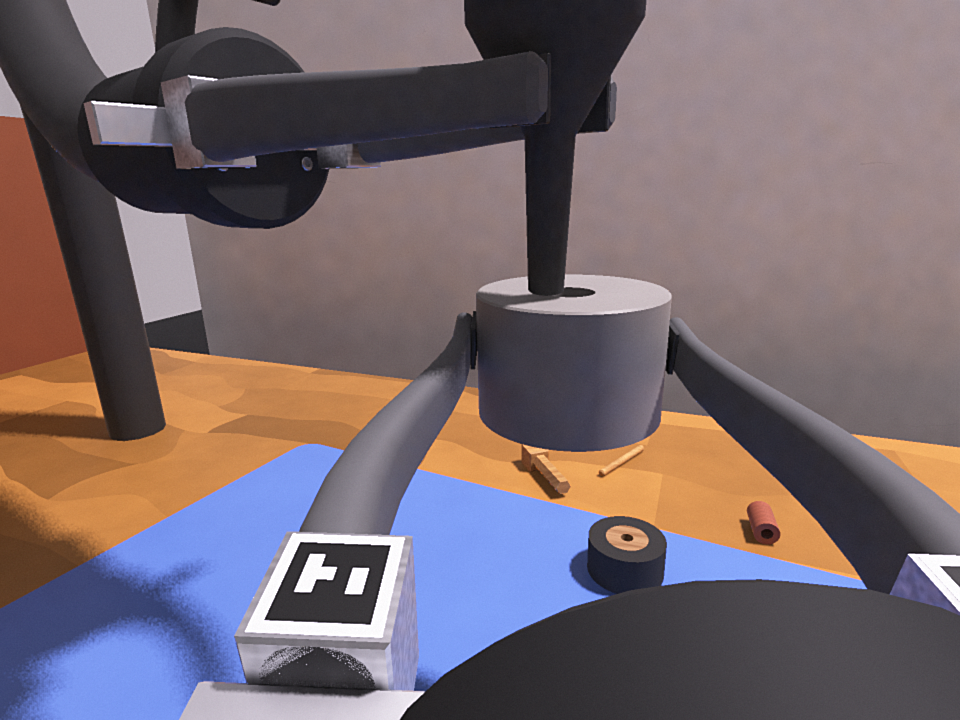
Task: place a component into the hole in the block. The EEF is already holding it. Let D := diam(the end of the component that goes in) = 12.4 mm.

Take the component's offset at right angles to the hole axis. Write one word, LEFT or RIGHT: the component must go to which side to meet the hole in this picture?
RIGHT
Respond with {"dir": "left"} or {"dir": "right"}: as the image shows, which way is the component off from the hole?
{"dir": "left"}
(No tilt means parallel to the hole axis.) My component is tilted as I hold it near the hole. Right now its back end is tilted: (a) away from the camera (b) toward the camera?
b
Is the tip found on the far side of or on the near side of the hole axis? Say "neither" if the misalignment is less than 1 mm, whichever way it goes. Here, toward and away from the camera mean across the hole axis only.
Near side
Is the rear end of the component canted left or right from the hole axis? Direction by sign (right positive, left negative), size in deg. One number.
+1
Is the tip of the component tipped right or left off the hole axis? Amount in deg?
1 degree left
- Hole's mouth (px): [569, 292]
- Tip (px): [545, 289]
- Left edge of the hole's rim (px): [543, 291]
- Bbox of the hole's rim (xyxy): [543, 287, 595, 297]
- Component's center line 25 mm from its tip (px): [548, 196]
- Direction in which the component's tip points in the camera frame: [0.03, 0.88, 0.48]
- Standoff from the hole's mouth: 2.1 mm
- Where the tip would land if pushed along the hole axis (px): [545, 296]
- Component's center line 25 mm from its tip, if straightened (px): [547, 194]
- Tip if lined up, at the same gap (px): [569, 284]
